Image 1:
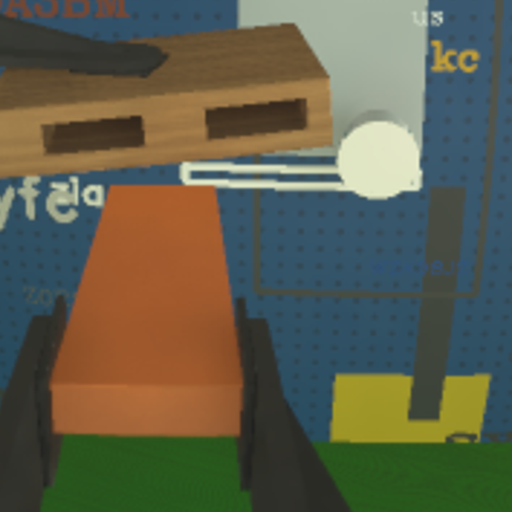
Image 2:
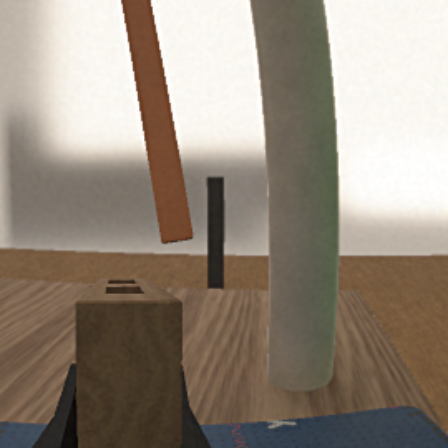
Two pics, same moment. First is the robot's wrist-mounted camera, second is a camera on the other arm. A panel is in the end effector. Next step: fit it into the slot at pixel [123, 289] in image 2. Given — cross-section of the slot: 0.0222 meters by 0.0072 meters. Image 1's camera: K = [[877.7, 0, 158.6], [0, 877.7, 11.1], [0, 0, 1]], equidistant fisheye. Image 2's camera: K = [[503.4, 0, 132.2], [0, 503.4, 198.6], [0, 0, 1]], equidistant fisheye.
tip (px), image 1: (162, 200)
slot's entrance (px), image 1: (93, 135)
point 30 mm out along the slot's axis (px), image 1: (80, 191)
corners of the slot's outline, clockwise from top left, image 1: (40, 124), (142, 115), (145, 146), (45, 155)
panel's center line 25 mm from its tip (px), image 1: (159, 237)
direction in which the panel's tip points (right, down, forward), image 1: [0.02, -0.06, 1.00]
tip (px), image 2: (176, 241)
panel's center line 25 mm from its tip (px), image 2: (159, 135)
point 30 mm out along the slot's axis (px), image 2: (123, 140)
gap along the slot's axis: 1.0 cm
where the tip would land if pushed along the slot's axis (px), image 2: (177, 285)
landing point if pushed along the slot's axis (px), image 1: (162, 181)
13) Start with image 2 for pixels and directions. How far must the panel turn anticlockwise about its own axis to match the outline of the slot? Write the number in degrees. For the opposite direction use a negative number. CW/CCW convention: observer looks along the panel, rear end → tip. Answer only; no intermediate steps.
6
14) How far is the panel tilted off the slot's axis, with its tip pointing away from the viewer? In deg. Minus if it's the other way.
1
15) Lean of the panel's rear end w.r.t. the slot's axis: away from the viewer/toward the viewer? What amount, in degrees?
toward, 1°
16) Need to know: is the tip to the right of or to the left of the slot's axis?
right
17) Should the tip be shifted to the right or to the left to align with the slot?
left
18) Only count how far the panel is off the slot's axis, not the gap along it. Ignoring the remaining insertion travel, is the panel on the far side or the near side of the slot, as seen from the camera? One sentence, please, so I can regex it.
It is on the far side.
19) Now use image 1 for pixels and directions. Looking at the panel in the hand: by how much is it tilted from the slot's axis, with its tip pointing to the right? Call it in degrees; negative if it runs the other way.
2
